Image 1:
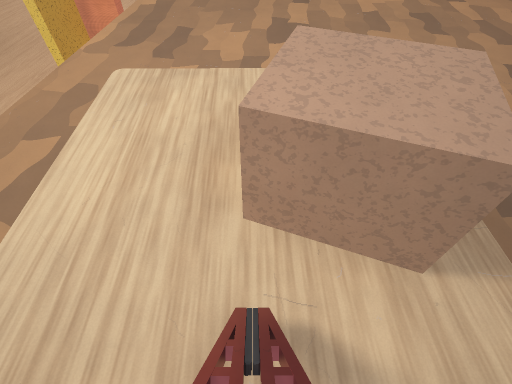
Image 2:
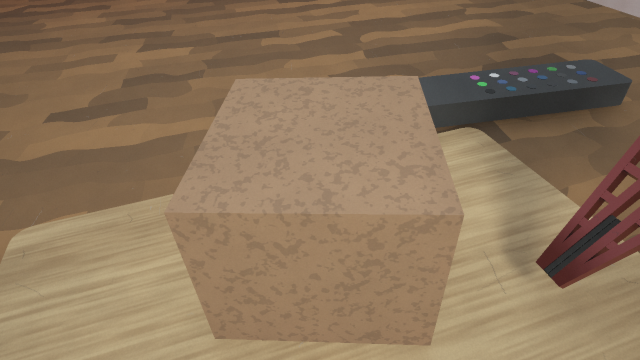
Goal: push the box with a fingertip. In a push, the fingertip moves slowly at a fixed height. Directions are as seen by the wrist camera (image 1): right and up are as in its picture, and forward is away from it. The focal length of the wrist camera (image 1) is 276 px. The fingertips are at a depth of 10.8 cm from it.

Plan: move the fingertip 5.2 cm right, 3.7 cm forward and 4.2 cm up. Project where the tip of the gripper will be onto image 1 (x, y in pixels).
[351, 201]

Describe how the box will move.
It slides, and turns counterclockwise by about 15° (seen from above).

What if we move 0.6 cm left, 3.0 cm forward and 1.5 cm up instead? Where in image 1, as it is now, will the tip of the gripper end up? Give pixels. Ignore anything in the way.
[240, 256]

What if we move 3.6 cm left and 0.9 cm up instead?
[161, 289]
